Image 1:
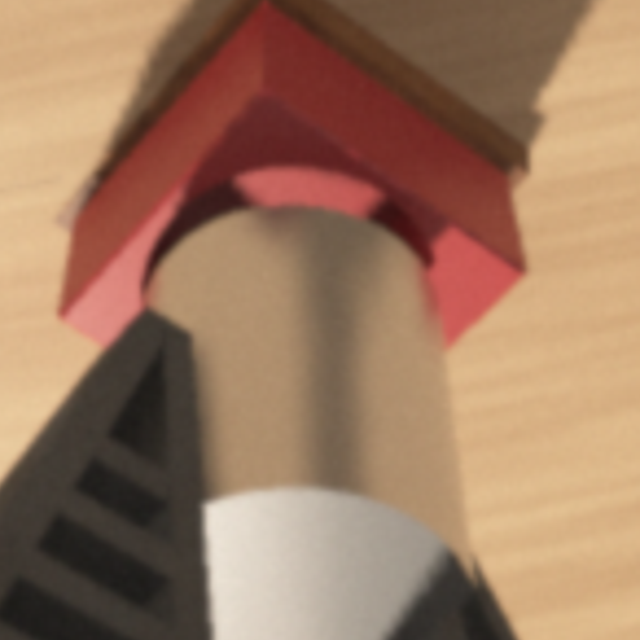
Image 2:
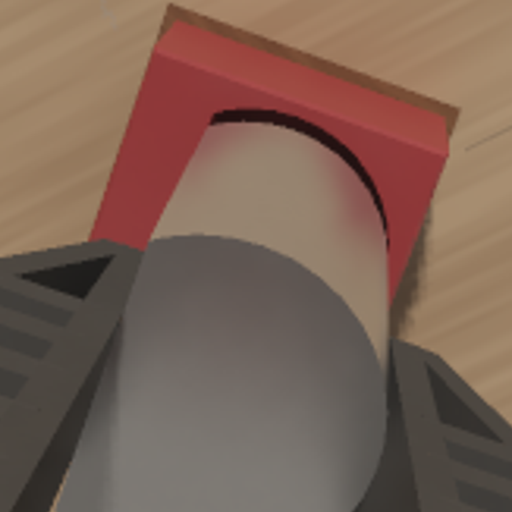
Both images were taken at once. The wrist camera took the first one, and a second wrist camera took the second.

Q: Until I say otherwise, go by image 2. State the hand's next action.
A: It's lined up and straight, so guide it straight in.
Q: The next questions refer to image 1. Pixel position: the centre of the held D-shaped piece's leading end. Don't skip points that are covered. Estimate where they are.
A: (291, 335)
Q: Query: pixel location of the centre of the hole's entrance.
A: (291, 298)
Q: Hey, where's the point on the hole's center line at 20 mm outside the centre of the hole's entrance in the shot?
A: (292, 449)
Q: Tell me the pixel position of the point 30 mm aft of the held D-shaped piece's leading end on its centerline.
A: (294, 590)
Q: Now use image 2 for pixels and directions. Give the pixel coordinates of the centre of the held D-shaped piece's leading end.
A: (246, 259)
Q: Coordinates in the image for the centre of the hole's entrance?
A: (251, 242)
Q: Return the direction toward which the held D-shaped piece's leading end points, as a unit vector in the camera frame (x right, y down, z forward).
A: [-0.02, -0.24, 0.97]
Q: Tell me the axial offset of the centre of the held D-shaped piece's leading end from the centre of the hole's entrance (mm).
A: 5.3 mm
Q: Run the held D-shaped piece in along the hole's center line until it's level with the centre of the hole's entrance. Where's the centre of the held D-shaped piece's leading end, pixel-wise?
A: (251, 242)
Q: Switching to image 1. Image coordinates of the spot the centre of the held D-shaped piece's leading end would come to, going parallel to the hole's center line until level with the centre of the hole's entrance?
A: (290, 299)
